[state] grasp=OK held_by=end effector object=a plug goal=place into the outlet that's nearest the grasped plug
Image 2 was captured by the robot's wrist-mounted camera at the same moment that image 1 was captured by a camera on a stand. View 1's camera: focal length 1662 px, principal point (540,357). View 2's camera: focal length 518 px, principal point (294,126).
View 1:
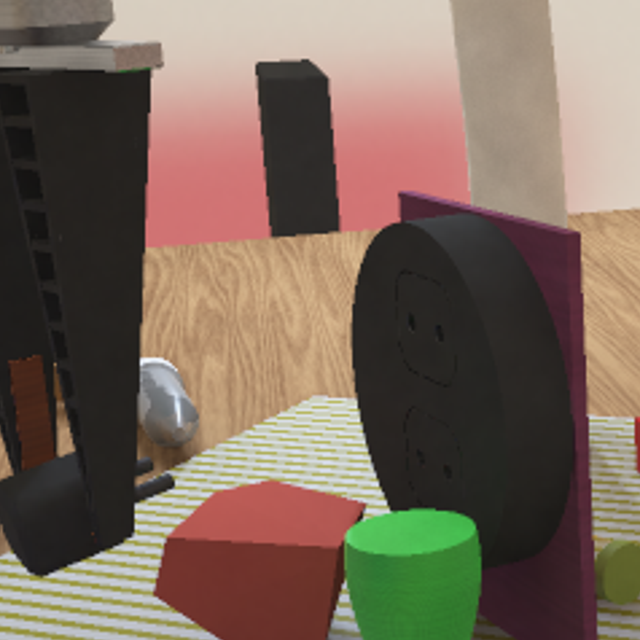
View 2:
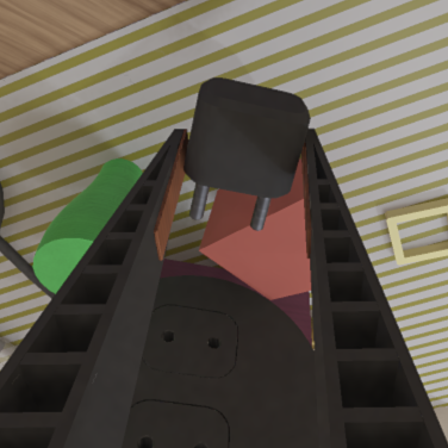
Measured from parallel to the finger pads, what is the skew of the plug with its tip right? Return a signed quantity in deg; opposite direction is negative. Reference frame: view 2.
-14
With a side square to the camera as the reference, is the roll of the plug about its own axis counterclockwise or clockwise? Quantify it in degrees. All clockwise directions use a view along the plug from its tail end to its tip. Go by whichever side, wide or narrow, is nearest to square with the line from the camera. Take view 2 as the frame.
counterclockwise, 4 degrees
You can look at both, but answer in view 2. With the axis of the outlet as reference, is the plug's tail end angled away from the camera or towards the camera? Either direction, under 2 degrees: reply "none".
away
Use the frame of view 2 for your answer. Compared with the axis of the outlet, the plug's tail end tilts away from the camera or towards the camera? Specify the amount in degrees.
away, 11 degrees
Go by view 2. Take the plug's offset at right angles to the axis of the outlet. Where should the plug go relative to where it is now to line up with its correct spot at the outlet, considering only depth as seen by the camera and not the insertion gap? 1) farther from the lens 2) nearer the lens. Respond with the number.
1
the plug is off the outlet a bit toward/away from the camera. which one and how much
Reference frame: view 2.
toward, 14.7 mm
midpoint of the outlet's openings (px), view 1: (433,465)
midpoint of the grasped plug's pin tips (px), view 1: (162,471)
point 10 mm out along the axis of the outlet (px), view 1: (403,472)
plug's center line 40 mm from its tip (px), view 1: (20,528)
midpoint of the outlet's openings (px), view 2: (191,339)
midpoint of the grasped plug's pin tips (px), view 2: (226,222)
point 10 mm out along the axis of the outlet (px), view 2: (195,324)
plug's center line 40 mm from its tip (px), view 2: (254,103)
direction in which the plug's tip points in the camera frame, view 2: [-0.25, 0.91, 0.34]
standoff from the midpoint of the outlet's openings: 81.6 mm
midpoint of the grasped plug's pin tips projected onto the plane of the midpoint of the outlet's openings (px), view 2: (185,372)
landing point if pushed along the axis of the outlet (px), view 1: (431,418)
